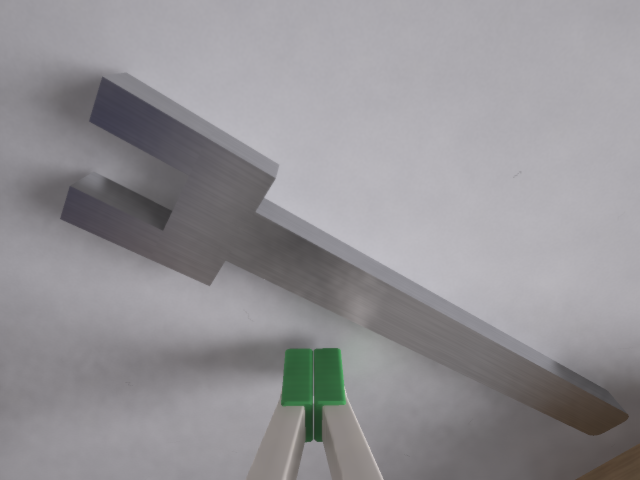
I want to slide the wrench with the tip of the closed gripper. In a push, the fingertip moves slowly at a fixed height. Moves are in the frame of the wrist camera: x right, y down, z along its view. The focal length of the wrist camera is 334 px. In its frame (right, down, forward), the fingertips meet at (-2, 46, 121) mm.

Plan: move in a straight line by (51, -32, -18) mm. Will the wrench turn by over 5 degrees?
Yes
